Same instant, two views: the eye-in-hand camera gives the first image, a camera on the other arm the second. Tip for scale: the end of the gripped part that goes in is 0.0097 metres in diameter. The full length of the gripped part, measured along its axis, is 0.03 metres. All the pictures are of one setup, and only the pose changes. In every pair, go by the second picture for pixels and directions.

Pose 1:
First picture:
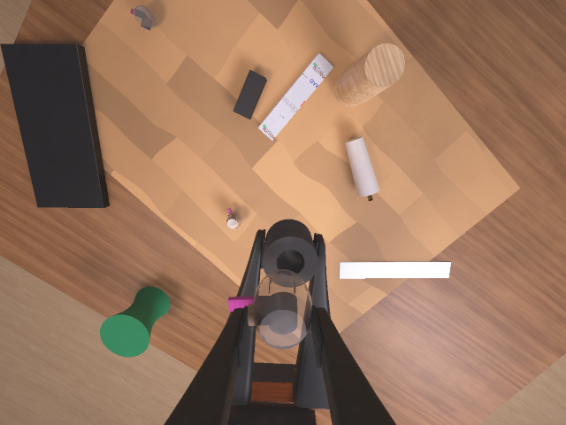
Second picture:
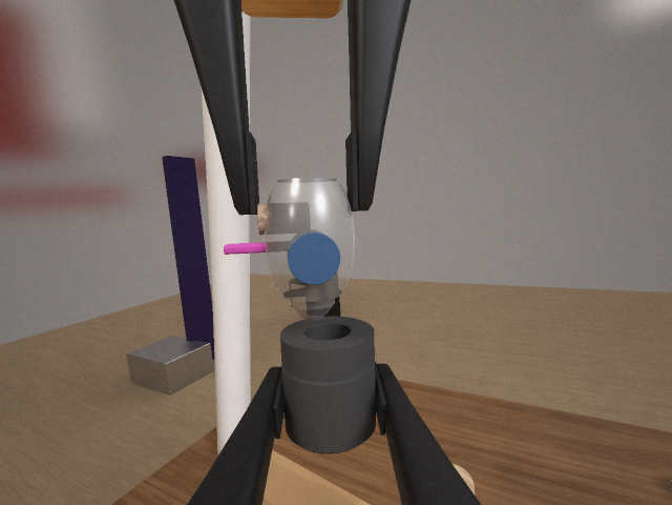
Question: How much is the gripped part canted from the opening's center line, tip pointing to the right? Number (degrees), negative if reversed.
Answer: 0.0
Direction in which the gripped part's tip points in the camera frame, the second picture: [0.03, 0.99, 0.13]

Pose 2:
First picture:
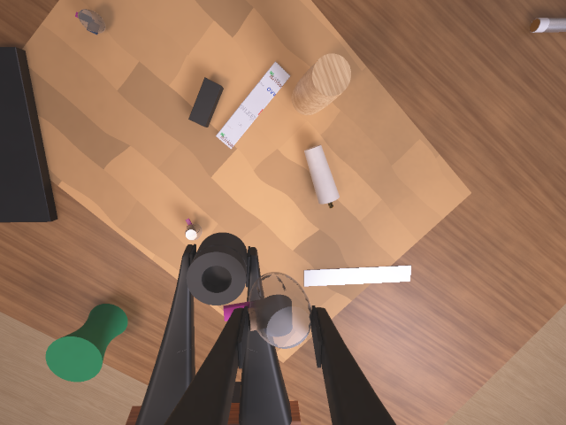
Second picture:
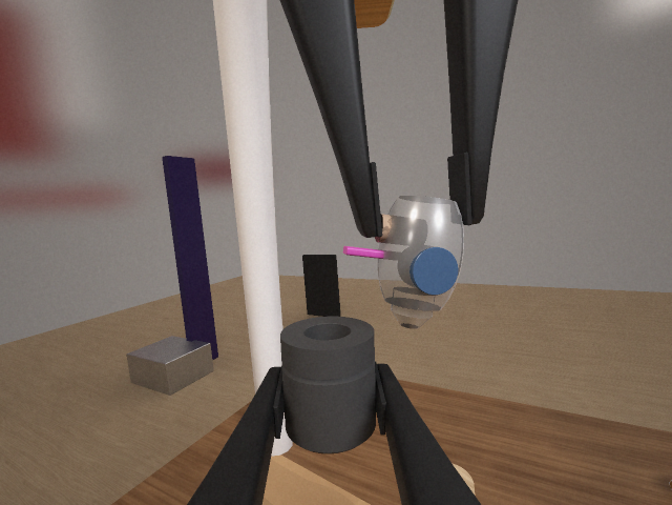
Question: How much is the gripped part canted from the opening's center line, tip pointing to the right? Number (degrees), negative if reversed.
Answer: -8.4
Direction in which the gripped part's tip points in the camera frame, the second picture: [-0.12, 0.99, 0.06]

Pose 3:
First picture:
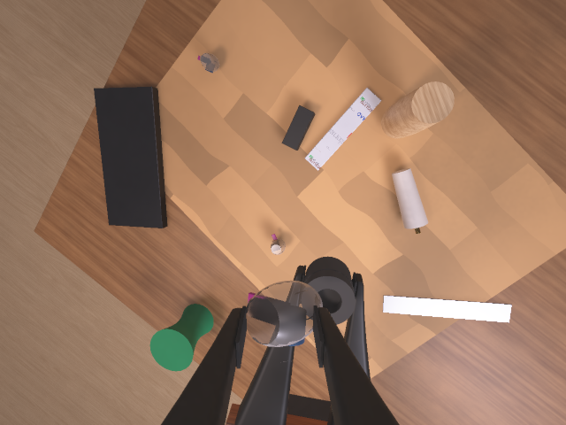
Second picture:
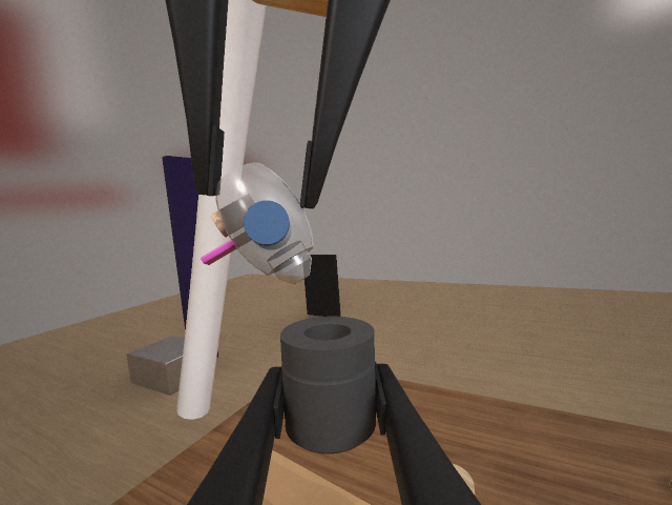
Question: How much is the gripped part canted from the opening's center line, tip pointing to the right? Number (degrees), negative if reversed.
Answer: 29.2
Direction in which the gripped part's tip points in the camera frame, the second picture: [0.53, 0.85, -0.06]

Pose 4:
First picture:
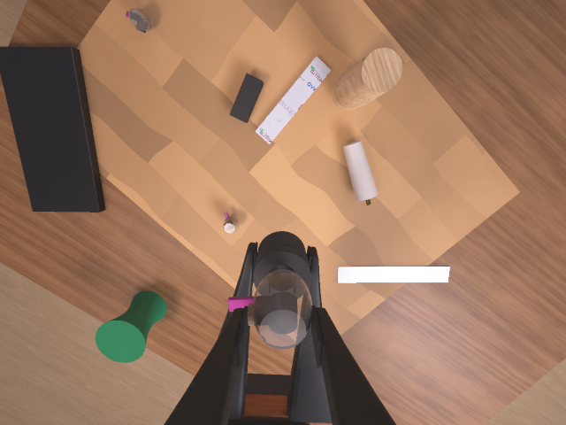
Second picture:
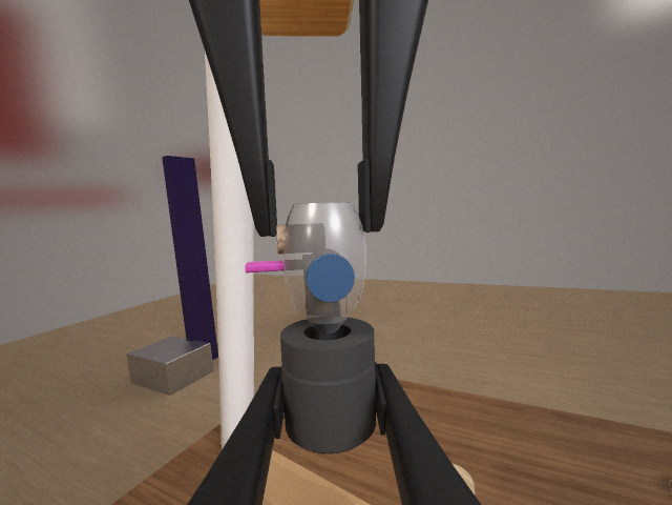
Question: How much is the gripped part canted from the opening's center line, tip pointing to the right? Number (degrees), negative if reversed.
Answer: 0.0
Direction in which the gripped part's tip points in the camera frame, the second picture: [0.03, 0.99, 0.13]
